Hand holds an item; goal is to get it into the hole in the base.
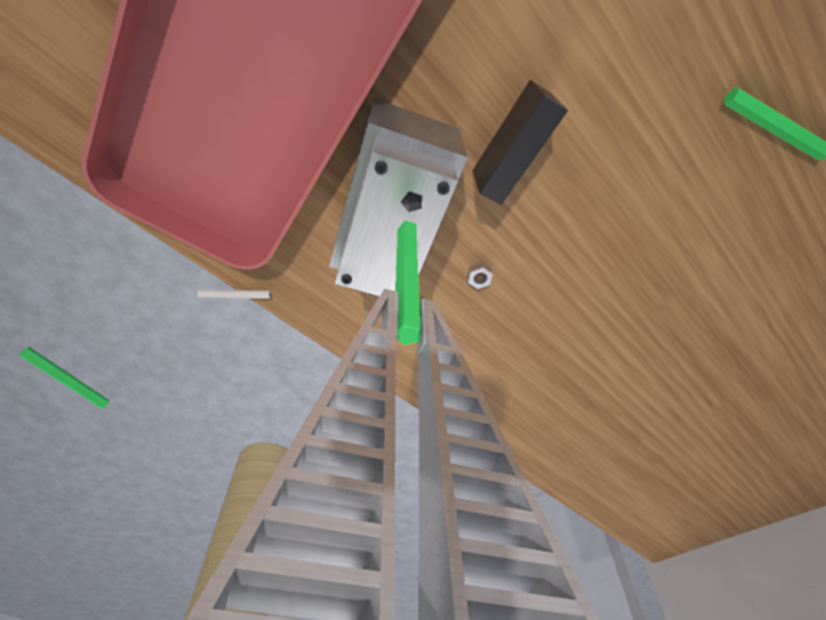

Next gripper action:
Move the item 0.0024 m right and 0.0086 m closer to the camera. Then guide it straight in.
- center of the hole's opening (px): (412, 202)
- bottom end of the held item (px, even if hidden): (407, 228)
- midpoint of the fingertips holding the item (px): (407, 301)
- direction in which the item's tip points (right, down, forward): [0.00, -0.62, 0.78]
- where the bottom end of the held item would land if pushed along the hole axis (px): (407, 217)
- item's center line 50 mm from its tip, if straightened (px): (407, 287)
